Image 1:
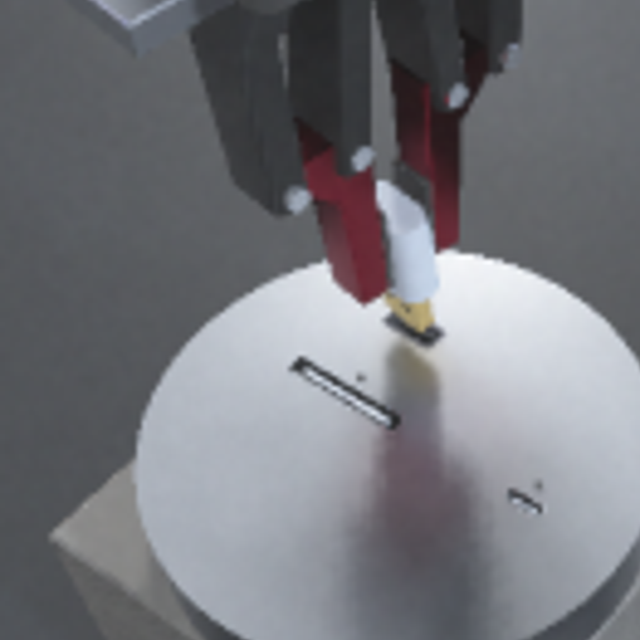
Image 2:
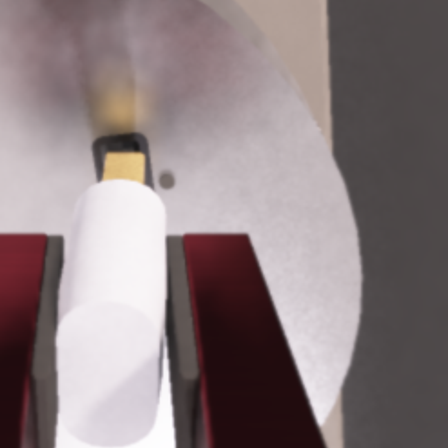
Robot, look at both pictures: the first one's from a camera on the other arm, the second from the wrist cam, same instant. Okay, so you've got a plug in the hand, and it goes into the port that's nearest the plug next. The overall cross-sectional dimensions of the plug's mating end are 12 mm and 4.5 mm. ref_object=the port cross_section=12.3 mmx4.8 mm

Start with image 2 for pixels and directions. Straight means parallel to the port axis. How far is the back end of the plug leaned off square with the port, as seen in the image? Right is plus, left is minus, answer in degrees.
-3°
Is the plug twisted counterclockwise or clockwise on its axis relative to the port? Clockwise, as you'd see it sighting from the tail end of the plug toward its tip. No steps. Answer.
clockwise
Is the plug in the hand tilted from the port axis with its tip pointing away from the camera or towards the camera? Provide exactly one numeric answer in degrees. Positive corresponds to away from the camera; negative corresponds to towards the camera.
0
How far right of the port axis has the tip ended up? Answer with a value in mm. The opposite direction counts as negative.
-0.1
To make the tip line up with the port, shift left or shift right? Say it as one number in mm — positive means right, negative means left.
0.1
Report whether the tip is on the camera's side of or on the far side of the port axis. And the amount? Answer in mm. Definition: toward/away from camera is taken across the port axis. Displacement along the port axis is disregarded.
camera's side, 0.8 mm
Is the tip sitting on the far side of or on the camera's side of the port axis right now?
camera's side
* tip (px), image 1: (409, 312)
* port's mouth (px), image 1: (414, 327)
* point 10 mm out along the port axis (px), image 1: (409, 295)
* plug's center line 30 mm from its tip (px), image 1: (390, 215)
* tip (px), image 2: (125, 196)
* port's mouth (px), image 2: (125, 186)
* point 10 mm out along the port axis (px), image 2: (126, 227)
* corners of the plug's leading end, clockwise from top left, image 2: (106, 151), (144, 152), (143, 239), (106, 237)
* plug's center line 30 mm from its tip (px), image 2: (109, 361)
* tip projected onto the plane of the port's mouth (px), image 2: (125, 180)
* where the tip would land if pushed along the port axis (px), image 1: (411, 325)
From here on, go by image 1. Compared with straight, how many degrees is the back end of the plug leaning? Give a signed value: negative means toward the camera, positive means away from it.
-2°
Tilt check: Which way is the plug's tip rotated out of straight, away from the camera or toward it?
The tip is rotated 2° away from the camera.
